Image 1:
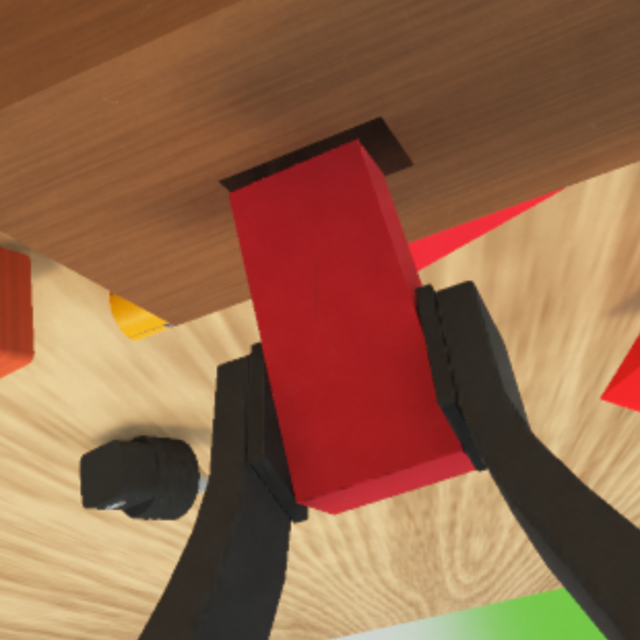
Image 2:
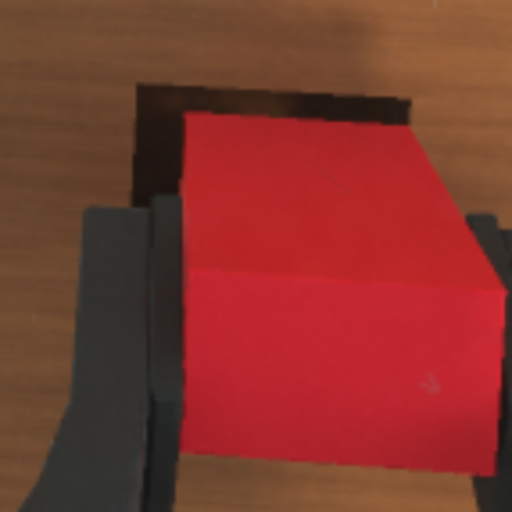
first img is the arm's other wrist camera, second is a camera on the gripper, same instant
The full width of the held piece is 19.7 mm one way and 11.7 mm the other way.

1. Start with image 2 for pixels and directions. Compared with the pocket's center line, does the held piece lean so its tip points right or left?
Right
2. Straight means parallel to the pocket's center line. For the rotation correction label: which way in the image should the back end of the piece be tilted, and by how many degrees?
Right, 2°
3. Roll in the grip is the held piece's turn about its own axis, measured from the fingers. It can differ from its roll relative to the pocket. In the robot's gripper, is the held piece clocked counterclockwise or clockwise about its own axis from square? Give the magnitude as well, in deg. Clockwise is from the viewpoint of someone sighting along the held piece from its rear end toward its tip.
0°
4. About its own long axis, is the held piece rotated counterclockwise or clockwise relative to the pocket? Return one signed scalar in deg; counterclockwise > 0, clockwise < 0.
0
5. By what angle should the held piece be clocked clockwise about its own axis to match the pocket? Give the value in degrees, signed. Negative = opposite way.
0
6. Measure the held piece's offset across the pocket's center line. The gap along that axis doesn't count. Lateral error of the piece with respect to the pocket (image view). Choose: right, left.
Right
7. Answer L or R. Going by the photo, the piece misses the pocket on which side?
R
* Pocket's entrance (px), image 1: [318, 173]
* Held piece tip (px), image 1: [306, 182]
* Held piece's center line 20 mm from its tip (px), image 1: [344, 314]
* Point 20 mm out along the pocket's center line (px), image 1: [354, 306]
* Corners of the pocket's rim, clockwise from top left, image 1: [217, 181], [381, 116], [414, 165], [264, 222]
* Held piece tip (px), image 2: [293, 184]
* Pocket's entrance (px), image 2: [269, 182]
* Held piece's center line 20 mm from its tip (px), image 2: [312, 260]
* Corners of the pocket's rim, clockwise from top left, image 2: [136, 82], [411, 98], [401, 281], [127, 265]
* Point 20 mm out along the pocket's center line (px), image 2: [292, 253]
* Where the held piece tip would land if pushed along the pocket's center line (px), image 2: [292, 181]
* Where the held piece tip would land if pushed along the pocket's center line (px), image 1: [305, 178]
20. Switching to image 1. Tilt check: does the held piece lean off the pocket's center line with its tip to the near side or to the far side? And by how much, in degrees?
1° to the far side
